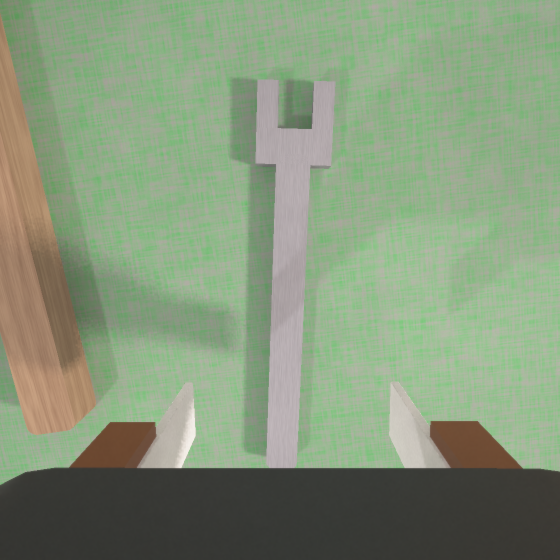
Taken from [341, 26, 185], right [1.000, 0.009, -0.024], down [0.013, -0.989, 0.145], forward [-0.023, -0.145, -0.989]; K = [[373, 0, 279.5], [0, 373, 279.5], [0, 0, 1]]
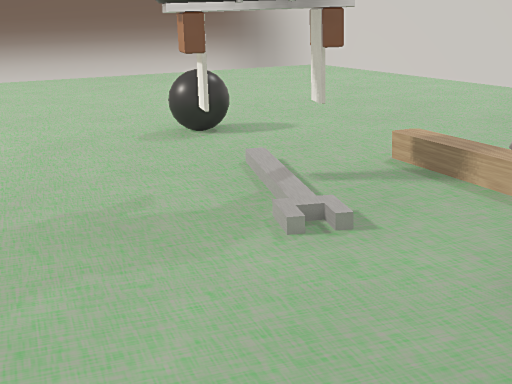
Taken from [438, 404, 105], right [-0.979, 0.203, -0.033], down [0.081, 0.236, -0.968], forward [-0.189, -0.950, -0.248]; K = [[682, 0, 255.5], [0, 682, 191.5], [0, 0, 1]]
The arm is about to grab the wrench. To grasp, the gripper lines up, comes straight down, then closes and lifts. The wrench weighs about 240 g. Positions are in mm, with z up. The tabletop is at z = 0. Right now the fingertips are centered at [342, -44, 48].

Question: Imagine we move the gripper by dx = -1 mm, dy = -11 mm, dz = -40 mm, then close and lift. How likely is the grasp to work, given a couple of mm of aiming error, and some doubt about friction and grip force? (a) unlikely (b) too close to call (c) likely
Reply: b
